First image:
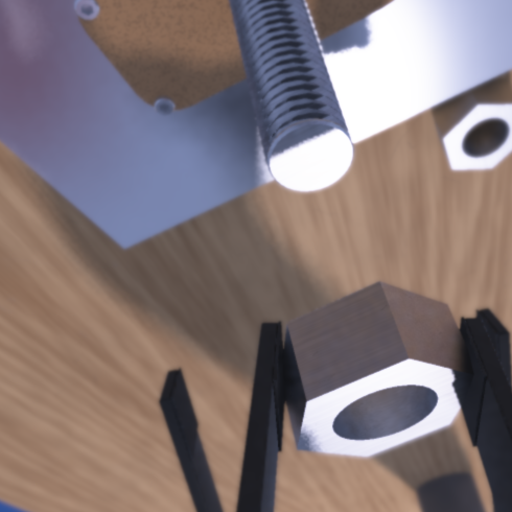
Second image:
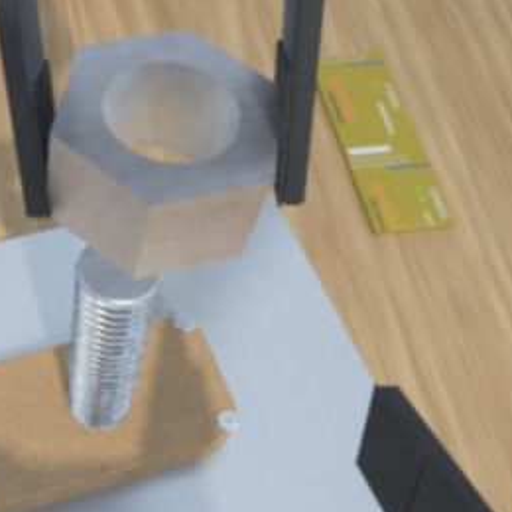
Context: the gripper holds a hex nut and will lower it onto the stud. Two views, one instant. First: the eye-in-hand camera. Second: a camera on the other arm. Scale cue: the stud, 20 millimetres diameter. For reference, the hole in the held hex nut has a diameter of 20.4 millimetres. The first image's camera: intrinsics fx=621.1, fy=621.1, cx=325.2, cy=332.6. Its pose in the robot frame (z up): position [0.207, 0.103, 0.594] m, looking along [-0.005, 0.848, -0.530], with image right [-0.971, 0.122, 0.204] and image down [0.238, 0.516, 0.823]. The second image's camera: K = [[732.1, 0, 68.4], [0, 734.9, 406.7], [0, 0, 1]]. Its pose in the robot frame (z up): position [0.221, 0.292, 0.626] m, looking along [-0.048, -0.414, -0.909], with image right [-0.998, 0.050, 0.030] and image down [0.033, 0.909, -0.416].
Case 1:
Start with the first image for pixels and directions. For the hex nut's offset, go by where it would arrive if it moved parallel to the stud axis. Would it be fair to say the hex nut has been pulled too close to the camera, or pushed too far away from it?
pushed

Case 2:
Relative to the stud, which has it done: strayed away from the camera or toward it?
away

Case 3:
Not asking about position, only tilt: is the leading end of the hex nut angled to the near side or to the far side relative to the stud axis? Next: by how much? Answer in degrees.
far side, 1°
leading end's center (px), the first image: (361, 340)
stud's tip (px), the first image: (311, 159)
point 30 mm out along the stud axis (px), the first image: (341, 265)
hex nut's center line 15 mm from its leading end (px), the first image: (382, 404)
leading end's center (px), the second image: (152, 192)
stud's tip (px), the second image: (120, 266)
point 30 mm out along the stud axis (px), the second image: (135, 170)
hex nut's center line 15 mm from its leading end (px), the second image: (169, 121)
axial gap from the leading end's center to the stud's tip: 39.3 mm
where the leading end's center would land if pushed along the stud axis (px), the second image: (127, 317)
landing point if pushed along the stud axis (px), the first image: (321, 201)
